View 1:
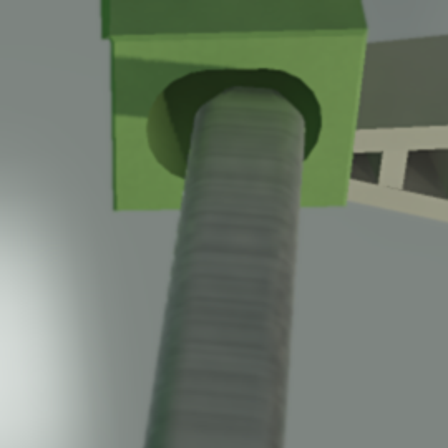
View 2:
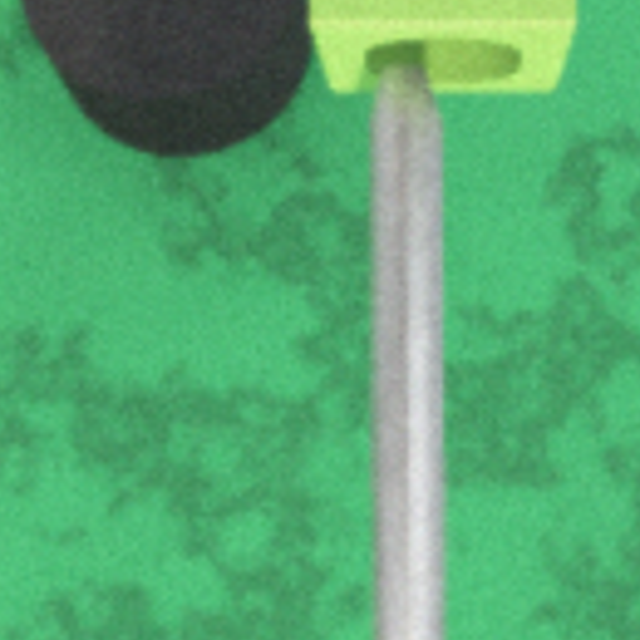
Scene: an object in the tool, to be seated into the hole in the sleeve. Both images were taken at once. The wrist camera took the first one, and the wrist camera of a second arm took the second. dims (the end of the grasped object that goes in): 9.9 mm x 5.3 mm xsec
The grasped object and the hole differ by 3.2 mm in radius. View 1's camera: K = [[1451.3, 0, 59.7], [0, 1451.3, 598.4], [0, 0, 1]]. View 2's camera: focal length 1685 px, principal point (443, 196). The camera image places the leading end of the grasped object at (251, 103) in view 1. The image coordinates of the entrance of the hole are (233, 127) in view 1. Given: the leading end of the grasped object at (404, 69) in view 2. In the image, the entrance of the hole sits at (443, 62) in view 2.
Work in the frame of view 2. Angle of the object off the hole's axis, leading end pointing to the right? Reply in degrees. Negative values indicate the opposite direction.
-0.5

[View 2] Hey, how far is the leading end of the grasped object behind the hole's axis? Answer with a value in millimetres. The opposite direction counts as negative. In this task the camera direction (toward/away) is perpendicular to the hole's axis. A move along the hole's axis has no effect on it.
-1

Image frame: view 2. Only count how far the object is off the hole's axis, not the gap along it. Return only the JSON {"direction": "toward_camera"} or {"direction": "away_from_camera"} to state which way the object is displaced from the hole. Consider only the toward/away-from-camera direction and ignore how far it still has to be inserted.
{"direction": "toward_camera"}

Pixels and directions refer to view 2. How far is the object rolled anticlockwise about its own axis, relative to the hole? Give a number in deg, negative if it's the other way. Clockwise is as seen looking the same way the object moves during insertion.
-2.3

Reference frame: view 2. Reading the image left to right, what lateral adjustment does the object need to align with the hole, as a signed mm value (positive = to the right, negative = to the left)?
+3 mm

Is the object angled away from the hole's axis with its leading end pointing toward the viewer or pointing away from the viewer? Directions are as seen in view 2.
toward

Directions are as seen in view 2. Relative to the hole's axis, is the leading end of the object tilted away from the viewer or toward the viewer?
toward
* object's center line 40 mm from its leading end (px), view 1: (219, 392)
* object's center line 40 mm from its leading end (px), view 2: (407, 616)
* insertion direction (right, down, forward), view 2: [0.00, -0.99, 0.13]
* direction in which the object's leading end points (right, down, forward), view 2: [-0.01, -1.00, 0.02]
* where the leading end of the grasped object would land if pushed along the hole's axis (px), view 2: (404, 58)
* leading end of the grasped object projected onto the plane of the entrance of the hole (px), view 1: (251, 98)
